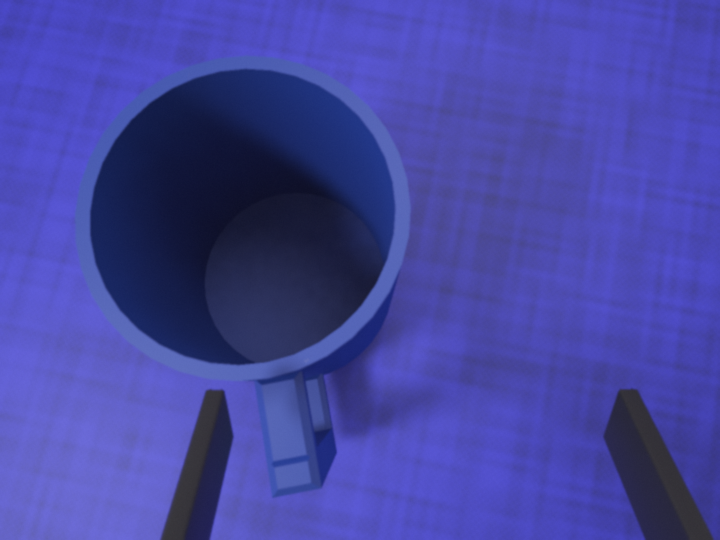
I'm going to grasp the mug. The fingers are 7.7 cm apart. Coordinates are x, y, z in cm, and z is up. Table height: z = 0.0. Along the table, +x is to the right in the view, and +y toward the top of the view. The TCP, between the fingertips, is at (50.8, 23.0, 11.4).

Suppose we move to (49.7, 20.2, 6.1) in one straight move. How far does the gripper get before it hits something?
All the way

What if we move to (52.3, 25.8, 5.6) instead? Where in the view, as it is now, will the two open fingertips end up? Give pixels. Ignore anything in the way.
(325, 305) and (575, 305)

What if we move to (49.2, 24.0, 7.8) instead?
(204, 365) and (492, 364)

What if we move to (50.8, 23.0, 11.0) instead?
(235, 409) and (600, 409)
